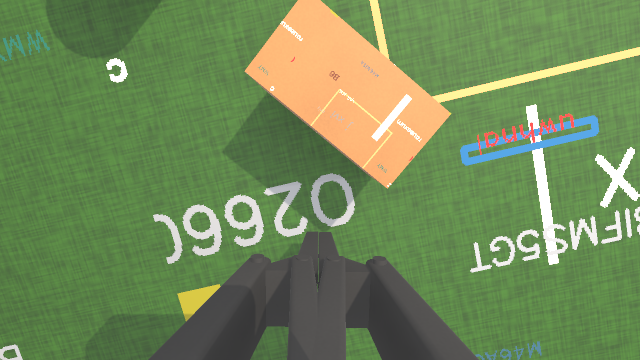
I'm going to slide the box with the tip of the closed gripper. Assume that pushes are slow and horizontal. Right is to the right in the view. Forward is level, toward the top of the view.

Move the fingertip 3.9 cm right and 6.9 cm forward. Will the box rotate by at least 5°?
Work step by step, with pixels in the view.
The push goes from (318, 251) to (407, 99).
In the view, it goes mostly up.
The center of mass is at (343, 101).
The push's line passes right of the center of mass.
Pushing up, right of the center of mass, turns it counterclockwise.
Answer: Yes.
